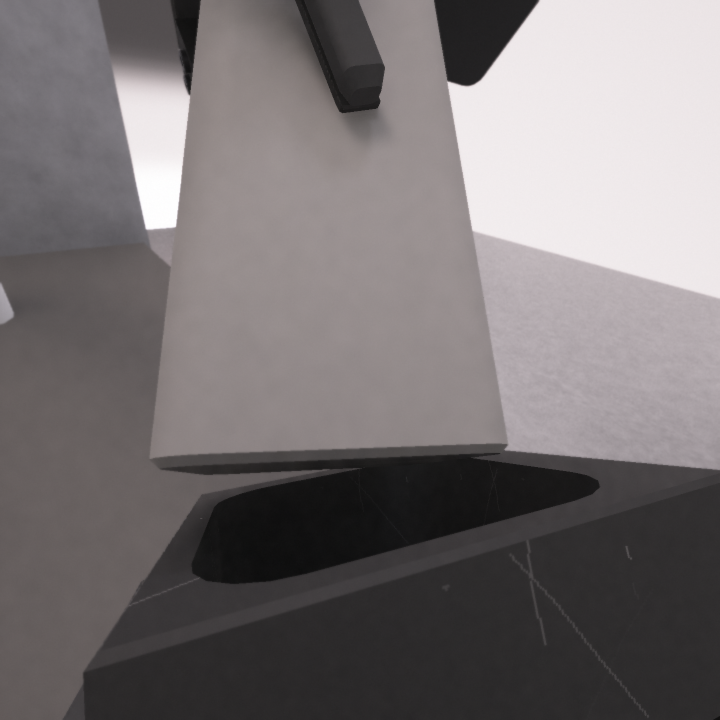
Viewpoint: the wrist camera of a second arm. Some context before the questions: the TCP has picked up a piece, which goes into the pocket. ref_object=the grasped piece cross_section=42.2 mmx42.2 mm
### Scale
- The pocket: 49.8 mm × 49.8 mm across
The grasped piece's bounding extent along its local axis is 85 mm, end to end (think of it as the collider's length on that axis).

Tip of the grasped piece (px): [326, 466]
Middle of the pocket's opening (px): [374, 491]
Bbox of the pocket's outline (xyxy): [172, 453, 643, 610]
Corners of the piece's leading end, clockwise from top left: [144, 467], [521, 451], [405, 465], [207, 475]
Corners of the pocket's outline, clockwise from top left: [218, 496], [438, 453], [643, 482], [172, 610]
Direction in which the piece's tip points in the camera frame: [0.05, 0.95, -0.30]
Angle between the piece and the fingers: 24°
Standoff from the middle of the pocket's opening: 5 mm
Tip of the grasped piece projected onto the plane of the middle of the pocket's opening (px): [331, 500]
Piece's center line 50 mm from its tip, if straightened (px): [288, 171]

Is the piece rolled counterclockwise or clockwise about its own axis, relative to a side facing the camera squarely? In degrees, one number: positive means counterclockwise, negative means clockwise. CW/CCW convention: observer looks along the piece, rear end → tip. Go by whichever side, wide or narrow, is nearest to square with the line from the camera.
+8

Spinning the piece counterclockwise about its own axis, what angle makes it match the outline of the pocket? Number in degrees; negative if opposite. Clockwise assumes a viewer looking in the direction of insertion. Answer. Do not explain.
+3

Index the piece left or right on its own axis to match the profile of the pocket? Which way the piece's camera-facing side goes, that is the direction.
Right

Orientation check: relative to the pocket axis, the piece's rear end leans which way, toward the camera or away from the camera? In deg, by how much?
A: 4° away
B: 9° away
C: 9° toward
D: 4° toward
B

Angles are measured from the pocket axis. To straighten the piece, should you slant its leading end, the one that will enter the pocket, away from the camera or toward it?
away

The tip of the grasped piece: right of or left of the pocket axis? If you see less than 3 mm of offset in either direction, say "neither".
Left

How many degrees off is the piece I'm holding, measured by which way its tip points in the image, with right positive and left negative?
-6°

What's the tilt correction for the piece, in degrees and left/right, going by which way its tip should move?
6° right

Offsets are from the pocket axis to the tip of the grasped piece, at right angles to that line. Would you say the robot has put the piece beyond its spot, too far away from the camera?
No

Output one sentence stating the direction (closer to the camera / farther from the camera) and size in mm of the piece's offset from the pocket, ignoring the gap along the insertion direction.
The piece is 2 mm closer to the camera.

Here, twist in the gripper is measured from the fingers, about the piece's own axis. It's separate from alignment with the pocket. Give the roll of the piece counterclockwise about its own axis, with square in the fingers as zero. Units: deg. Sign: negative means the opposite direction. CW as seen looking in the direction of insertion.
-3
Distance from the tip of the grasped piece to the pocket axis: 7 mm
